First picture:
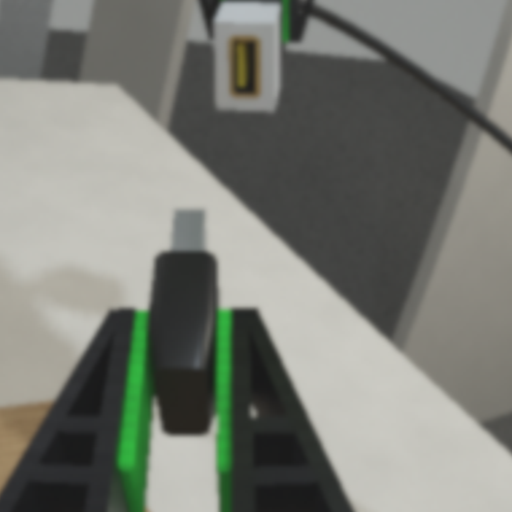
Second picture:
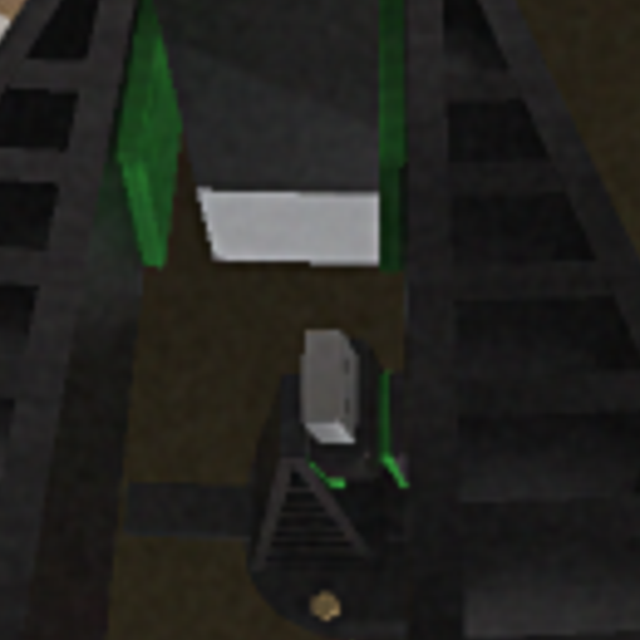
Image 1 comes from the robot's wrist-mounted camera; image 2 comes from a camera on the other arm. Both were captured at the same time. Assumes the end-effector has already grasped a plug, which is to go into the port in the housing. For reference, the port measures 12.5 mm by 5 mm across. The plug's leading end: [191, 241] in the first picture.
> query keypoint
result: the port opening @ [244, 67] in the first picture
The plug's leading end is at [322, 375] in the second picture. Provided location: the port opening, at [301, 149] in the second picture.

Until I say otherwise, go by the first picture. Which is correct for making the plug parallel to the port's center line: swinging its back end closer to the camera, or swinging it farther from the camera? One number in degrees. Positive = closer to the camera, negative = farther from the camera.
1
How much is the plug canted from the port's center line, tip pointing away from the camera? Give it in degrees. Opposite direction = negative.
-1
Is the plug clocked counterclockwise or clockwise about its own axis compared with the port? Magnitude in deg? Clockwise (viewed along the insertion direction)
0°
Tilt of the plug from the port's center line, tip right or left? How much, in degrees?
8° left
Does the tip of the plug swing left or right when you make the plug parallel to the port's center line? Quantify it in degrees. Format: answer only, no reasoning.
8° right
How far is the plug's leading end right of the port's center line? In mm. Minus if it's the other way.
0
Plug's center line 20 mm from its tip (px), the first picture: [186, 341]
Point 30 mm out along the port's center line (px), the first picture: [225, 132]
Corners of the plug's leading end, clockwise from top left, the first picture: [173, 207], [205, 207], [208, 272], [178, 273]
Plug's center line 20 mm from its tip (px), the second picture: [348, 412]
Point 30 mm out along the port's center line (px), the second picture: [315, 282]
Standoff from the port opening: 63 mm
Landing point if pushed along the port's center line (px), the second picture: [296, 142]
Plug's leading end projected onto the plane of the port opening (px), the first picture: [242, 69]
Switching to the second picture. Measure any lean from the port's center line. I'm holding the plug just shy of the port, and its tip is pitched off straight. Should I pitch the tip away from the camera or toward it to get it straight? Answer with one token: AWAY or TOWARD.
AWAY
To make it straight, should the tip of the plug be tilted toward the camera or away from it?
The tip should be tilted 2° away from the camera.
